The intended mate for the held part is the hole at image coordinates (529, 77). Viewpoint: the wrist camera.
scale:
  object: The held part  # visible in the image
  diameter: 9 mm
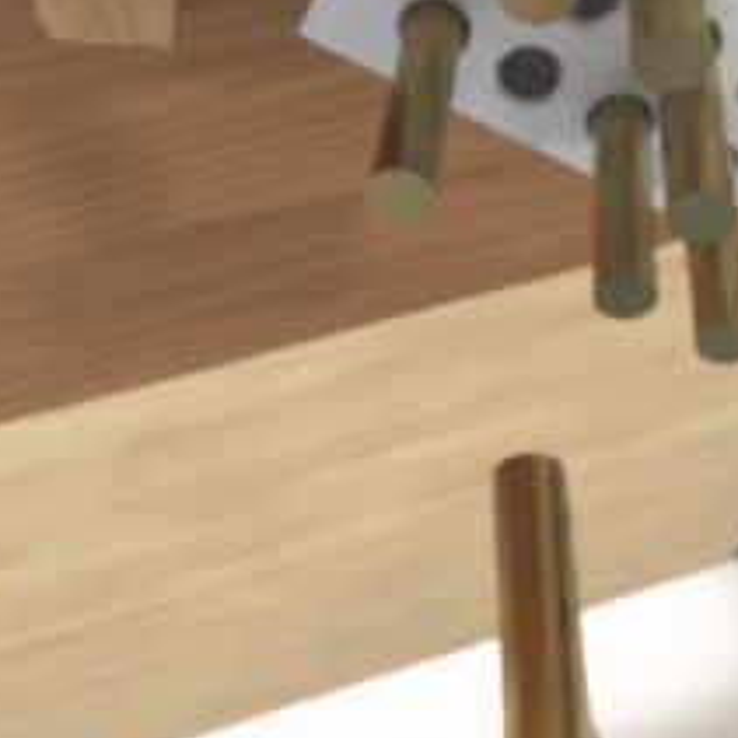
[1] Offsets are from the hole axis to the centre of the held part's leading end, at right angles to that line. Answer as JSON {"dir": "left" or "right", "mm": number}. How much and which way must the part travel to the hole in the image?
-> {"dir": "left", "mm": 3}
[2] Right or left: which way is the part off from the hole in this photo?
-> It's off to the right.
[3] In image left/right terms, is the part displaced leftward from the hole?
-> No
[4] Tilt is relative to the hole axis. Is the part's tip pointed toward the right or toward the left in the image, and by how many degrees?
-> Toward the left, 6°
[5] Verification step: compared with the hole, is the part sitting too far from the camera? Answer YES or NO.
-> YES
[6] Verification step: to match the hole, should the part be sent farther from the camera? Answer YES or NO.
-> NO
